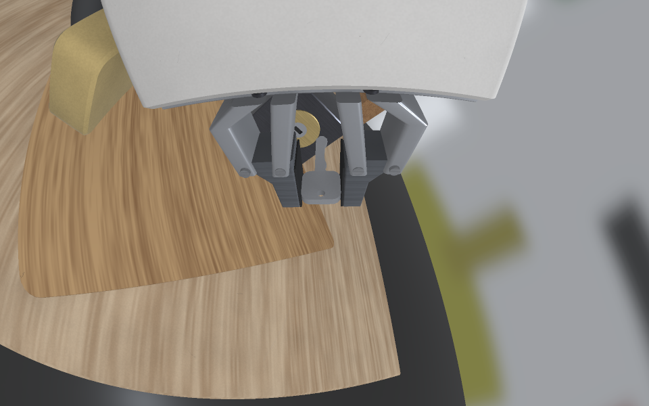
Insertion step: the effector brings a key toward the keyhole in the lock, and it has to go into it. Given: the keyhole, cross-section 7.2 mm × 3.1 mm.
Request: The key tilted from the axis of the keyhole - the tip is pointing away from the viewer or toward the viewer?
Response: toward
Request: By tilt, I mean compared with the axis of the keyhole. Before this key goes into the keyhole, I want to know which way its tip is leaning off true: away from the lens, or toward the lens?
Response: Toward the lens
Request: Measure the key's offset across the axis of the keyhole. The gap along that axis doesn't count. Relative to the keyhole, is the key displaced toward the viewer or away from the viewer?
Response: Toward the viewer
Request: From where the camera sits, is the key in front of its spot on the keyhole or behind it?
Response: in front
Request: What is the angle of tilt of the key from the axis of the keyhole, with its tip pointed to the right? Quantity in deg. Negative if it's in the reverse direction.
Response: 1.2
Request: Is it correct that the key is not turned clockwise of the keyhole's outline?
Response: Yes
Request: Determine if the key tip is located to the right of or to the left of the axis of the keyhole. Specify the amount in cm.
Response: 1.58 cm right
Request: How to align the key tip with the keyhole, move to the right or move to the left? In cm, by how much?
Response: 1.58 cm left
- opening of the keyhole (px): (297,130)
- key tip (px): (321,137)
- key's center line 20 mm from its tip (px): (321,159)
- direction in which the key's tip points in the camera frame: [0.00, -0.78, 0.63]
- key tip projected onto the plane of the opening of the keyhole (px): (321,117)
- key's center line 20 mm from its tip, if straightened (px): (322,157)
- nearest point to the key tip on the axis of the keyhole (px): (295,152)
